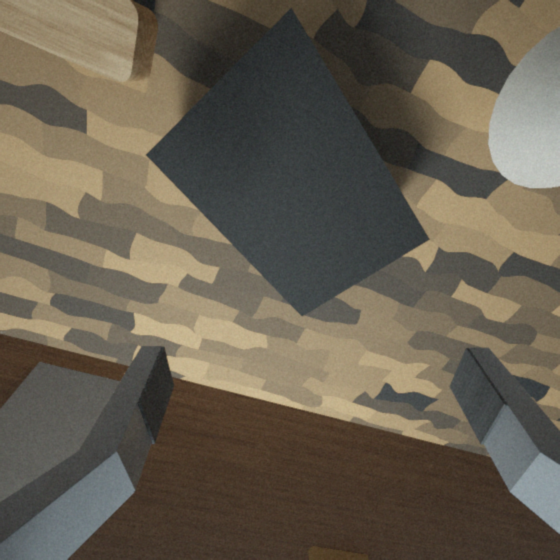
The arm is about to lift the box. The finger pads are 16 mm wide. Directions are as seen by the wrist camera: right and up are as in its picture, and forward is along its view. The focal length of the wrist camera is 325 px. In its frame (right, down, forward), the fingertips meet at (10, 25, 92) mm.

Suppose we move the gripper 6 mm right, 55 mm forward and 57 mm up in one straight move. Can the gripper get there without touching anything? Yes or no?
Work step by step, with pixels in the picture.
Path of the gripper's tip: (313, 367) to (315, 207)
Height above the table: 114 mm to 36 mm
After 65 mm, a finger hits the box at (218, 230).
Answer: No
